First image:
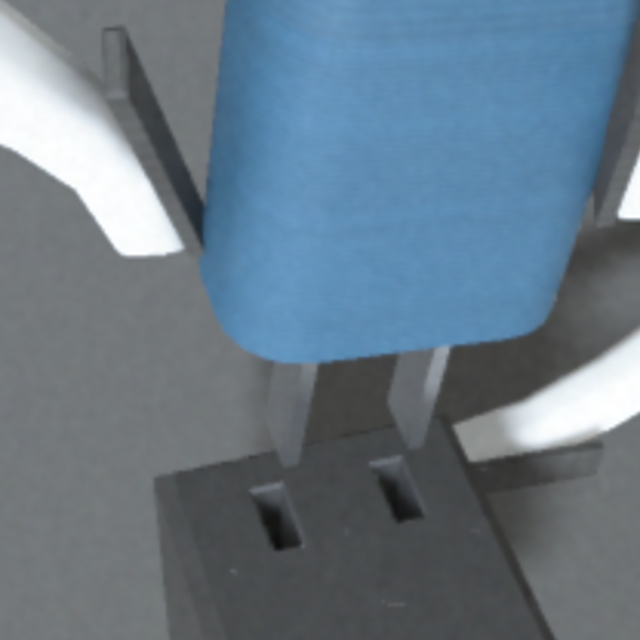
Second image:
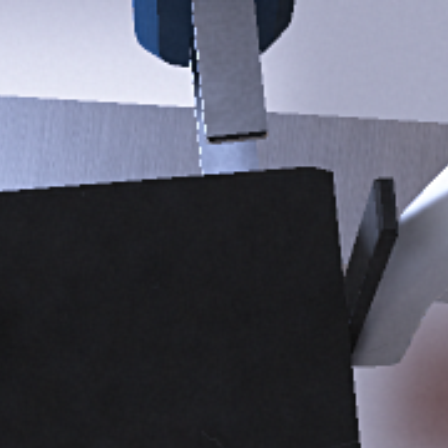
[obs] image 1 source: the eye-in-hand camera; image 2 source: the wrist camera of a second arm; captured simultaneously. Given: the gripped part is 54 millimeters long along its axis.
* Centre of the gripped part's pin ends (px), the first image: (343, 435)
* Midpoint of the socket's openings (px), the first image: (338, 502)
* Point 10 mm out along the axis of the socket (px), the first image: (341, 435)
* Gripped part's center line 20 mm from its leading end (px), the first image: (376, 282)
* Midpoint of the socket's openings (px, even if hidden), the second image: (222, 239)
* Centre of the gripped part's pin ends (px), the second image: (234, 166)
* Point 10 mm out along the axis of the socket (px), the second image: (216, 154)
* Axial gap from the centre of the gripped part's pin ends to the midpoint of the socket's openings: 7.9 mm
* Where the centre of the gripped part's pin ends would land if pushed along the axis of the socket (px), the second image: (240, 234)
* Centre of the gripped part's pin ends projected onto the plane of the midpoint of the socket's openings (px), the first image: (341, 487)

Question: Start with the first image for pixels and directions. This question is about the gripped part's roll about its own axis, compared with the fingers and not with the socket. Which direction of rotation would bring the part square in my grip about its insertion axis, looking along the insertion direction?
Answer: Clockwise

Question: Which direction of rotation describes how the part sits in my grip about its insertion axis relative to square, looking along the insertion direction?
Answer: Counterclockwise

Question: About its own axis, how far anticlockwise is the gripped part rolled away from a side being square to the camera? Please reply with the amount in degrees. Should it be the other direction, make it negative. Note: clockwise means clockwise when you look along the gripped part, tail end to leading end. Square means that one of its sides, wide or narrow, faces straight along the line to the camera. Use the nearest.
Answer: 27

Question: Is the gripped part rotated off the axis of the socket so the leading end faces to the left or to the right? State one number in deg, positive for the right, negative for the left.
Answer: -7

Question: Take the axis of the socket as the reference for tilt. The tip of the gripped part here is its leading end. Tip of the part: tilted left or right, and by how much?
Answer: Left by 7°

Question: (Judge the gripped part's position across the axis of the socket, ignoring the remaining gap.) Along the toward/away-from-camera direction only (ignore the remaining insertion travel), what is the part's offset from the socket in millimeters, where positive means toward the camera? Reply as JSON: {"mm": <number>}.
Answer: {"mm": -2.0}

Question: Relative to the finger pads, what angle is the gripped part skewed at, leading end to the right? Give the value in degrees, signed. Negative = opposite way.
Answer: -13

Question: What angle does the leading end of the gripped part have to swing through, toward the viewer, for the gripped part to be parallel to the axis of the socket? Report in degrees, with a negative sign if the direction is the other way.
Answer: -1

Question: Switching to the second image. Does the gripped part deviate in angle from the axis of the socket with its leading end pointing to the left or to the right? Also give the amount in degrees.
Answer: Right, 1 deg
